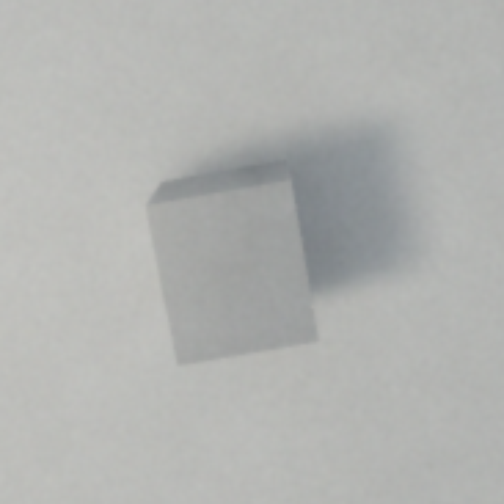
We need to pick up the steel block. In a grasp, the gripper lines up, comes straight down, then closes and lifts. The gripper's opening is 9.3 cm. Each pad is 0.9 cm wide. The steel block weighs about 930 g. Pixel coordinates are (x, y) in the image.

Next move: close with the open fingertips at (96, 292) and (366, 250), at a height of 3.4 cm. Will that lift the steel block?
Yes.
